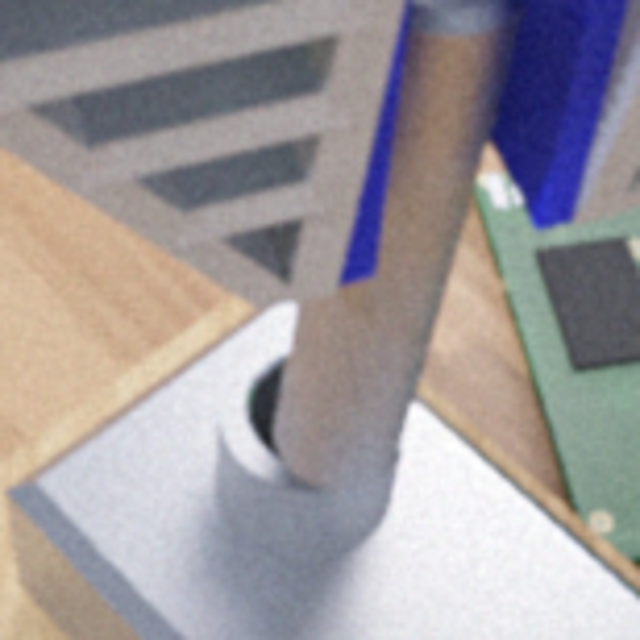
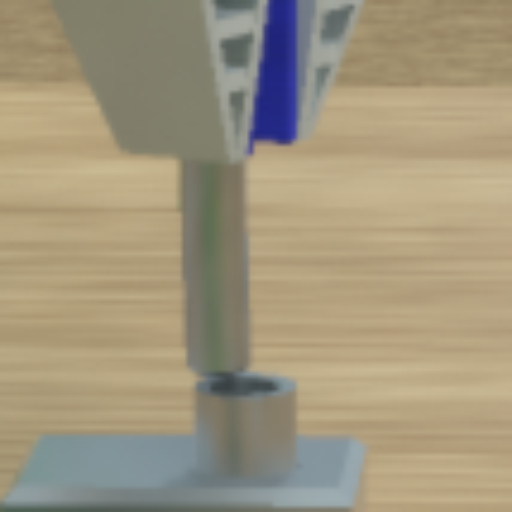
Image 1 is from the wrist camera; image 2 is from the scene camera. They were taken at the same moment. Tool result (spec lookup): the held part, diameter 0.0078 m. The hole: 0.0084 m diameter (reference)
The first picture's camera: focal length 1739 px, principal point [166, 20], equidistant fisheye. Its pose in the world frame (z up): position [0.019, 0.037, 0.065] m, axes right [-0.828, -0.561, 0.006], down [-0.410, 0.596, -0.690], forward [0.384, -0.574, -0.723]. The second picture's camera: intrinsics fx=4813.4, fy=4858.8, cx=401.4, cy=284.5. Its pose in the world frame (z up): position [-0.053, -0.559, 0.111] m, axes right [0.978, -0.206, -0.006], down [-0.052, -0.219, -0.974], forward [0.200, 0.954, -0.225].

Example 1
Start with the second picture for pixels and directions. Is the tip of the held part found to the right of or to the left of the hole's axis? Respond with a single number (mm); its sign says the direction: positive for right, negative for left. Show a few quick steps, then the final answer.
Tip at [219, 370], hole at [245, 385]
Gap along the axis ≈ 1.4 mm
Pushed straight in, it lands at [219, 382]
Its miss has a component of 25.8 px left
Scale that way ≈ 8.46 px/mm
Offset = 25.8 / 8.46 = 3.0 mm
=> -3.0
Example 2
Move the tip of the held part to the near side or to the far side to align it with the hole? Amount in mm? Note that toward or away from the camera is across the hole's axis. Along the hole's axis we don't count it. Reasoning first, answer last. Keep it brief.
The second picture: tip at [219, 370], hole at [245, 385]
The first picture: tip at [336, 441], hole at [315, 407]
Let g be the gap along the axis, d the offset away from the second picture's camera, and s the offset to the right in the second picture
s ≈ -3.0 mm
In the second picture it looks 1.8 mm out along the axis: 0.97 g + 0.25 d = 1.8
In the first picture it looks -1.9 mm out along the axis: 0.52 g - 0.71 d + 0.48 s = -1.9
Solving: g = 1.4 mm, d = 1.7 mm
=> Near side, 1.7 mm
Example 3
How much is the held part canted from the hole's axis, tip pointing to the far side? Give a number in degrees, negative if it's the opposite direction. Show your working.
If it were straight, the held part would be seen about 76° from end-on
It's seen about 74° from end-on
Its rear end leans 76 - 74 = 2° to the near side, so its tip points to the far side
=> 2
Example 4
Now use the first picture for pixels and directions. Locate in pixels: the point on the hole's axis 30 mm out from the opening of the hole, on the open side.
[360, 92]
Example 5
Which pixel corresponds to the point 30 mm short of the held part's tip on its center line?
[408, 121]
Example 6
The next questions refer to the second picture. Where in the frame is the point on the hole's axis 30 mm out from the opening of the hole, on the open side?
[241, 133]
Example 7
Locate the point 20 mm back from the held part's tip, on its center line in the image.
[213, 204]
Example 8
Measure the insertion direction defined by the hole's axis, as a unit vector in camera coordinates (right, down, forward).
[0.01, 0.97, 0.23]
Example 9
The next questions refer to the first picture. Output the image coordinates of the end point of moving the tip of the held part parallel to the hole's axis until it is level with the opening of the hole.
[334, 453]
